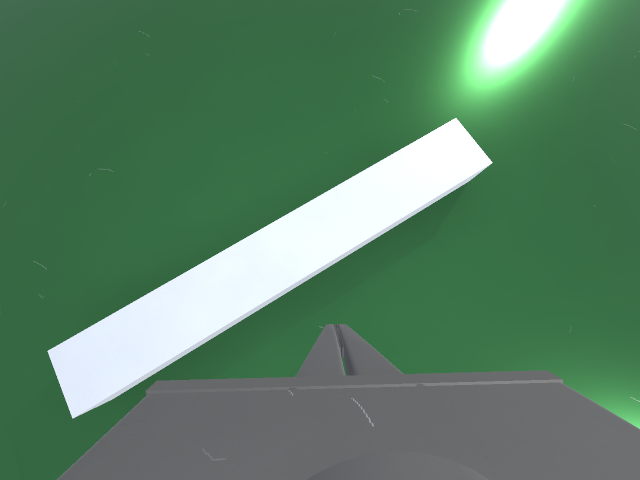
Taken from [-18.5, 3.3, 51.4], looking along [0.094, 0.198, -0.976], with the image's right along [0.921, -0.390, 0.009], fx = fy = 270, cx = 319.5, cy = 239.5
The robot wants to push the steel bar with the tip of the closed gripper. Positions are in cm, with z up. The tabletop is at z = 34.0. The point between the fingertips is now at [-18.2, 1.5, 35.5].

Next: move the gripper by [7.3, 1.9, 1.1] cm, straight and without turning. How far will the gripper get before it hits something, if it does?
All the way
